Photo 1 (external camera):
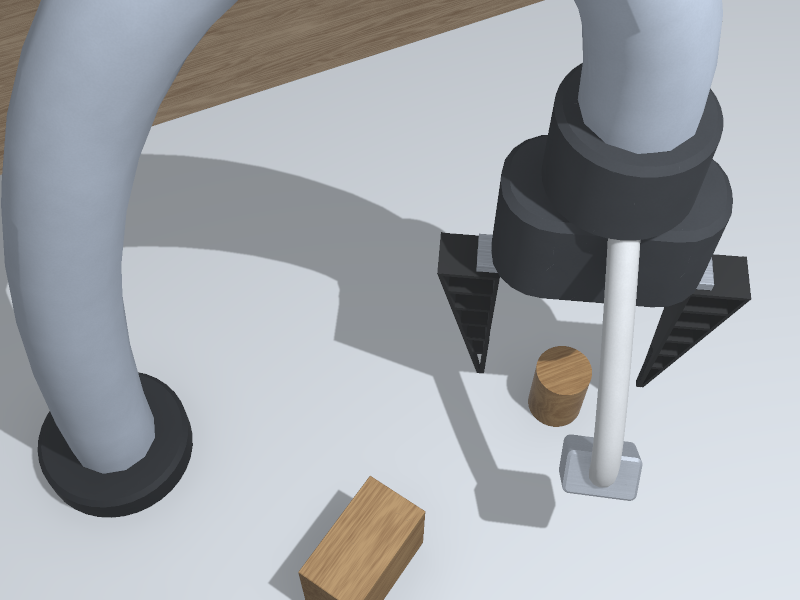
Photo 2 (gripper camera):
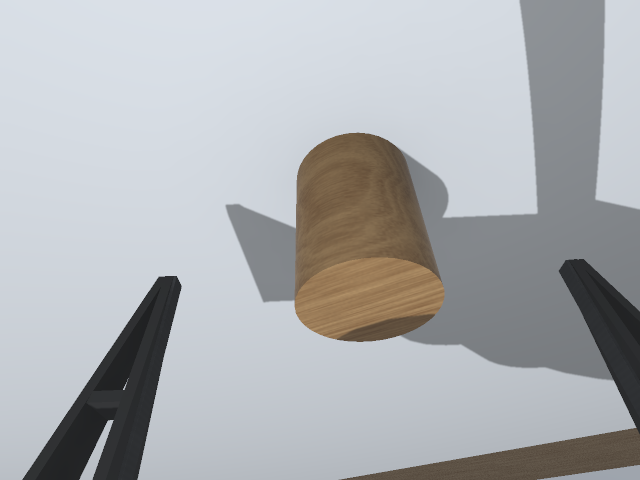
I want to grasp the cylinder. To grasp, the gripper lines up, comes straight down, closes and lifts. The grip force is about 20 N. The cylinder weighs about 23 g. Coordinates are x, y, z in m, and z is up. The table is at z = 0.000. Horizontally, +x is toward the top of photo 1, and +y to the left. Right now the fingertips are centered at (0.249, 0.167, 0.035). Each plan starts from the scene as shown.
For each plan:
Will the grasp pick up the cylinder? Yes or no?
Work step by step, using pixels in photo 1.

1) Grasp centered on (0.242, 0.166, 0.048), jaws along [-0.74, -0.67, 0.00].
Open fingertips: (510, 327) and (624, 430)
Their height above the table: 0.048 m
Way in: clear.
Between the pads: nothing. They close 0.004 m short of it.
Answer: No

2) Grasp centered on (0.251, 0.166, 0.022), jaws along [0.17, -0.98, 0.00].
Open fingertips: (486, 395) and (630, 373)
Their height above the table: 0.022 m
Way in: clear.
The fingers overlap it by 0.022 m from their tips.
Width at the pads: 0.032 m
Once gripped, the pads press on it head-on.
Weight: about 23 g
Center of mass: (559, 387), 0.002 m horizontally from the middle of where it's gripped
The pads can hold that.
Answer: Yes
